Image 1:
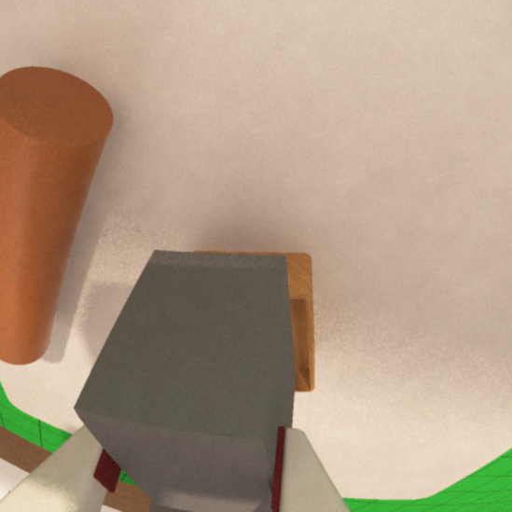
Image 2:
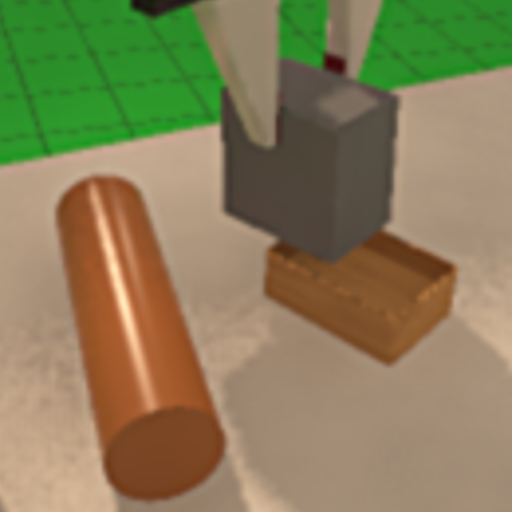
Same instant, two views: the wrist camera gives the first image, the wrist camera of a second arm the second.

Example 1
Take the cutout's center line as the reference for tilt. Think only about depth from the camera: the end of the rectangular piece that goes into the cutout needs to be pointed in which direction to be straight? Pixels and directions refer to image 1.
Toward the camera
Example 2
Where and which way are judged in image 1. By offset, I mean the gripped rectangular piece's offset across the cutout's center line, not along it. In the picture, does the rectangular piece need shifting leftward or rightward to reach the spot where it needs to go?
It needs shifting rightward.
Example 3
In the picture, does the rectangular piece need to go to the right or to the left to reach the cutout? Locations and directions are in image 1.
It needs to go to the right.
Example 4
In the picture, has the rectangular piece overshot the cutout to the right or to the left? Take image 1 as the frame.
It has overshot to the left.
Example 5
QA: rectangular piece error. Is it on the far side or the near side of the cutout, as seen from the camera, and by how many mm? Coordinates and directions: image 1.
Near side, 18.1 mm
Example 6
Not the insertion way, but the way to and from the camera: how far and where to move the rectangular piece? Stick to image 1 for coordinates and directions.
18.1 mm farther from the camera
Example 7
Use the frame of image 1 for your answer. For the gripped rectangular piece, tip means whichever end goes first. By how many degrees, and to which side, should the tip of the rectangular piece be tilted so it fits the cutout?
2° to the left
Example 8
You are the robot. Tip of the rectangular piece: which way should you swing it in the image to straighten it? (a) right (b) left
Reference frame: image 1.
b
